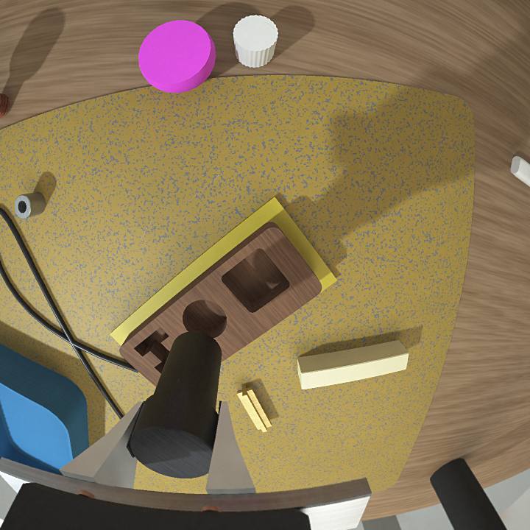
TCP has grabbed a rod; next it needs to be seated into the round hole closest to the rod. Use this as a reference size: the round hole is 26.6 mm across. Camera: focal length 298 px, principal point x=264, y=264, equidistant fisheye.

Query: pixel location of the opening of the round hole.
x=204, y=320
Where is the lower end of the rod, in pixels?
x=196, y=353
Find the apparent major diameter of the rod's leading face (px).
51 px
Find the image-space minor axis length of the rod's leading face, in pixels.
40 px
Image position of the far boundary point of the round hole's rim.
x=199, y=338
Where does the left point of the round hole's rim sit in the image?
x=182, y=314
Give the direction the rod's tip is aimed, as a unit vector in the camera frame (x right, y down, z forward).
[-0.06, -0.30, 0.95]
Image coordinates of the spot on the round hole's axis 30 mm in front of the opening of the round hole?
x=197, y=348
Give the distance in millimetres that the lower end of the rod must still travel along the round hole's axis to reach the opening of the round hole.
33 mm
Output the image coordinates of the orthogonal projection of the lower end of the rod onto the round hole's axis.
x=196, y=351
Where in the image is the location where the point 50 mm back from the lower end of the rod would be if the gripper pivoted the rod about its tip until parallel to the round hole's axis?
x=178, y=429
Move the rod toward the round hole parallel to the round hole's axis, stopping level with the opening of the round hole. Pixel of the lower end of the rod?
x=204, y=321
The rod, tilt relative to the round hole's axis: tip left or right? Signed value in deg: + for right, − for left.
0
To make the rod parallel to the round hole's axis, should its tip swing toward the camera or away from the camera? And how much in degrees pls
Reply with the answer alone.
0 degrees
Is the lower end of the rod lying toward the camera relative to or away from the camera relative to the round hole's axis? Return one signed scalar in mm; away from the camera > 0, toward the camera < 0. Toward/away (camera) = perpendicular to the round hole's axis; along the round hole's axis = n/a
1
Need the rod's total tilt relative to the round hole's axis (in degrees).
0 degrees
